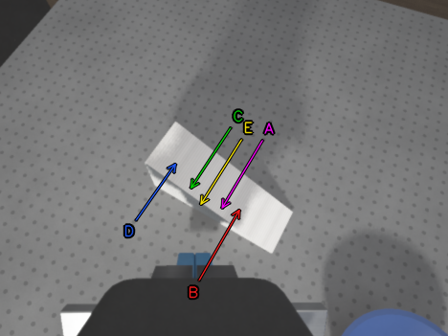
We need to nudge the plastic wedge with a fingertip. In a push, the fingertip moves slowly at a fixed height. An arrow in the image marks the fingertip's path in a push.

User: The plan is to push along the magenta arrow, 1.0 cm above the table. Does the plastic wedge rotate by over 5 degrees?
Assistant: Yes
